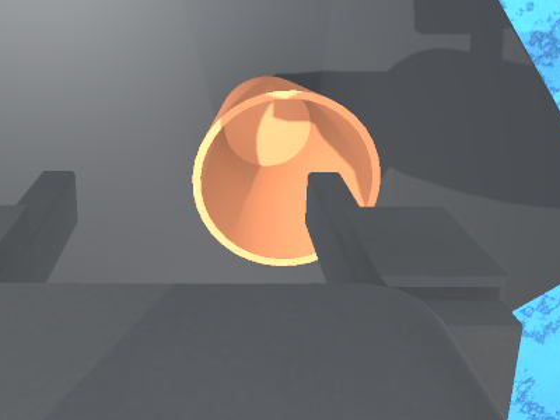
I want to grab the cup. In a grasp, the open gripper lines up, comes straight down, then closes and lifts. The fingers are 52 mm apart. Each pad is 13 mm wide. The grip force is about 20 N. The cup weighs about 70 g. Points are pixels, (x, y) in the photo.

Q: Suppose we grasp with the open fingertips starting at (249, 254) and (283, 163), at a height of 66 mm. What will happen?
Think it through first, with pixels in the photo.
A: Way in: clear.
The fingers overlap it by 22 mm from their tips.
Width at the pads: 6 mm
Once gripped, the pads press on it about 5° from head-on.
Weight: about 70 g
Center of mass: (274, 146), 38 mm horizontally from the middle of where it's gripped
The pads can hold that.
Answer: It's held firmly, and lifts cleanly.
